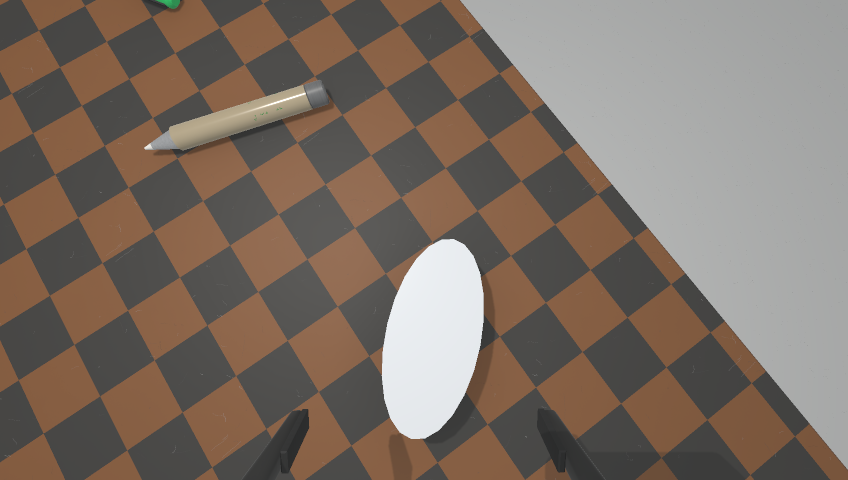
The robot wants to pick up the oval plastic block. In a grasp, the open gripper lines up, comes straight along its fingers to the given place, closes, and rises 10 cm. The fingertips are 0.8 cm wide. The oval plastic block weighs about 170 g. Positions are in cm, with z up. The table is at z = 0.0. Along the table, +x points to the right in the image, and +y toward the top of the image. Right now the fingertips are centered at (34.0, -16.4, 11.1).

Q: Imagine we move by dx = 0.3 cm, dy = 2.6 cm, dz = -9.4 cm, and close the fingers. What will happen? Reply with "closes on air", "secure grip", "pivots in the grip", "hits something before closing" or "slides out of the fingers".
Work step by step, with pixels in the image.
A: Open fingertips: (358, 335) and (495, 335)
Their height above the table: 1.7 cm
Way in: clear.
The fingers overlap it by 2.2 cm from their tips.
Width at the pads: 5.8 cm
Once gripped, the pads press on it about 5° from head-on.
Weight: about 170 g
Center of mass: (432, 332)
The pads can hold that.
Answer: secure grip
